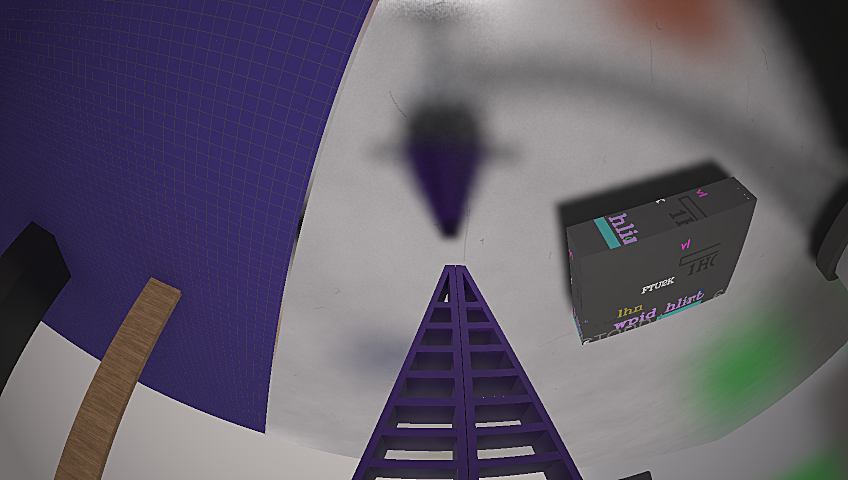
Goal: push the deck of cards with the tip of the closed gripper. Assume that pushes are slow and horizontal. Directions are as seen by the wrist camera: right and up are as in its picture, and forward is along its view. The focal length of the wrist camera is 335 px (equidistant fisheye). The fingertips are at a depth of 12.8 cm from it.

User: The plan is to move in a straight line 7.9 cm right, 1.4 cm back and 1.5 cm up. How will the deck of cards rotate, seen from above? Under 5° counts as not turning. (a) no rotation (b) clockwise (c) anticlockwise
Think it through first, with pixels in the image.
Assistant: The push goes from (454, 276) to (648, 237).
In the image, it goes mostly right.
The center of mass is at (662, 265). Projected to the push's height, it's at (667, 273).
The push's line passes above the center of mass.
Pushing right, above the center of mass, turns it clockwise.
Answer: b

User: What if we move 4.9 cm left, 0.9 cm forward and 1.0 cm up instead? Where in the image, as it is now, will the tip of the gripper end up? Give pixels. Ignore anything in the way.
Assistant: (334, 250)
